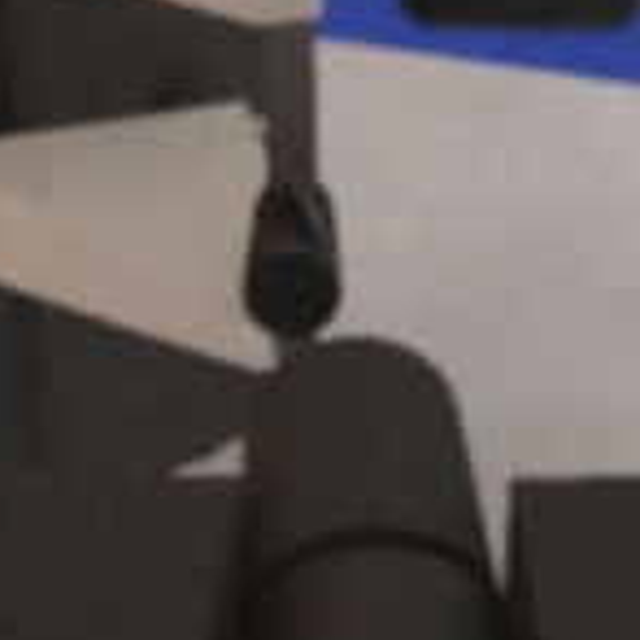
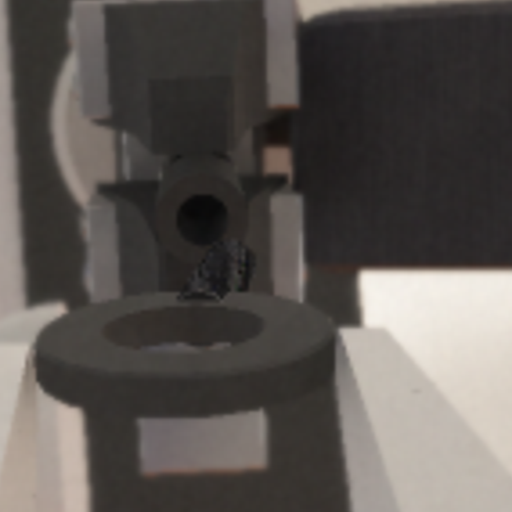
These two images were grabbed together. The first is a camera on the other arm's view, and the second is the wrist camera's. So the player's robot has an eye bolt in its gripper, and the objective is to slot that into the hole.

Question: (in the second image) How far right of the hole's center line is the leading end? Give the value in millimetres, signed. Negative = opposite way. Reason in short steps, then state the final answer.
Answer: Leading end at (230, 264), hole at (202, 220)
Gap along the axis ≈ 9.1 mm
Pushed straight in, it lands at (226, 242)
Its miss has a component of 24.6 px right
Scale that way ≈ 9.97 px/mm
Offset = 24.6 / 9.97 = 2.5 mm
So: +2.5
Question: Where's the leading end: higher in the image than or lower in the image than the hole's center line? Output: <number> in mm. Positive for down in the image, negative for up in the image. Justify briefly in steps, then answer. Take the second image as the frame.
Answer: Leading end at (230, 264), hole at (202, 220)
Gap along the axis ≈ 9.1 mm
Pushed straight in, it lands at (226, 242)
Its miss has a component of 22.4 px down in the image
Scale that way ≈ 9.79 px/mm
Offset = 22.4 / 9.79 = 2.3 mm
So: +2.3
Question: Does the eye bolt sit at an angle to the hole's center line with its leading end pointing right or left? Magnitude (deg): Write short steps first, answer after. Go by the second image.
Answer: Leading end at (230, 264)
30 mm back along its center line: (174, 364)
If it were straight, that would be at (250, 368)
The difference has a component of 75.7 px left
At about 14.43 px/mm, that's 75.7 / 14.43 = 5.2 mm
Its back end leans asin(5.2 / 30) = 10° that way, so its leading end points right
So: right, 10°
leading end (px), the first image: (292, 293)
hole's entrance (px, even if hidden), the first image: (352, 431)
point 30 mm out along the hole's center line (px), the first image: (328, 181)
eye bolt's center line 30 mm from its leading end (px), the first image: (294, 176)
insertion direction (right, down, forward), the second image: [0.02, -0.31, 0.95]
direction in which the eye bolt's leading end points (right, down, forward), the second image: [0.20, -0.30, 0.93]
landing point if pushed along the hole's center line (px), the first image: (294, 385)
